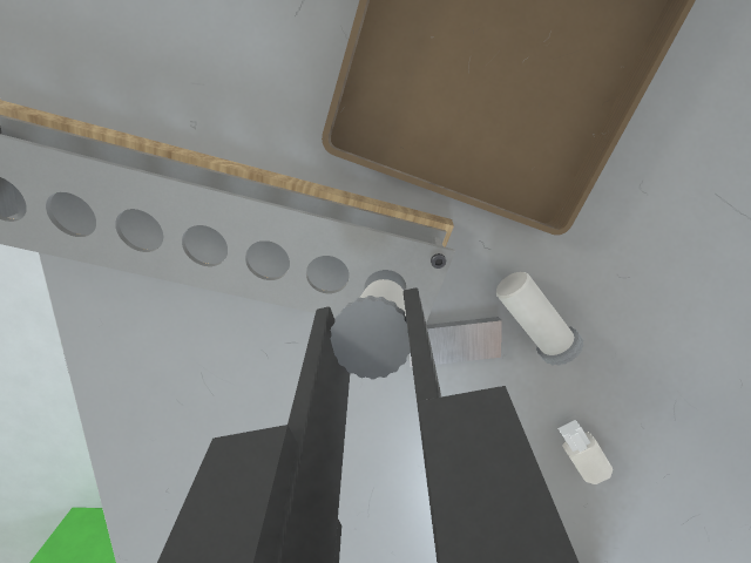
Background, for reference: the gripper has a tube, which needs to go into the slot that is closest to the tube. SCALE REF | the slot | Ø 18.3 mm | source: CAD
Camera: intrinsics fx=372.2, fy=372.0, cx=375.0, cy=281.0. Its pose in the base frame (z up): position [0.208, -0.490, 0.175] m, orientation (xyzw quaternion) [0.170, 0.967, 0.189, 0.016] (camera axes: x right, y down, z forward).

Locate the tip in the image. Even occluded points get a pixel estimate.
[384, 301]
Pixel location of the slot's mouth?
[385, 288]
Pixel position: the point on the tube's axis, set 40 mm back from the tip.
[373, 330]
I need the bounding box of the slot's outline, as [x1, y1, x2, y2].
[364, 270, 406, 306]
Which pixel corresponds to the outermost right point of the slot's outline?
[406, 287]
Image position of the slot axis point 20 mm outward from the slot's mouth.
[386, 314]
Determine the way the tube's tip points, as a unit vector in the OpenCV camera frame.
[0.10, -0.16, 0.98]
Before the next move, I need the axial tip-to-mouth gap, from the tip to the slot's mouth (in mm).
14.1 mm
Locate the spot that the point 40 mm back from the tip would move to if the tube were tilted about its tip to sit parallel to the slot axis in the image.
[387, 371]
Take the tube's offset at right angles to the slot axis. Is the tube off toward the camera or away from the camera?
toward the camera
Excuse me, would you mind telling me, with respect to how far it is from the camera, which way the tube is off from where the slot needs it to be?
Too near the camera
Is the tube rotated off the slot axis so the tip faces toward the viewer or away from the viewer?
Away
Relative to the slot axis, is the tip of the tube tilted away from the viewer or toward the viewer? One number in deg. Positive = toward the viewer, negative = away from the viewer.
-20
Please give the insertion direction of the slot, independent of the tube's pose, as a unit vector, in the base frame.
[-0.07, -0.11, -0.99]
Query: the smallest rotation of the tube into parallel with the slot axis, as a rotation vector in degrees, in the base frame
[-20, 1, 1]
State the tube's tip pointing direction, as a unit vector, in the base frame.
[-0.05, 0.25, -0.97]
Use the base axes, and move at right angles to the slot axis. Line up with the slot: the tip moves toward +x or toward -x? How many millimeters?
+x, 0.1 mm
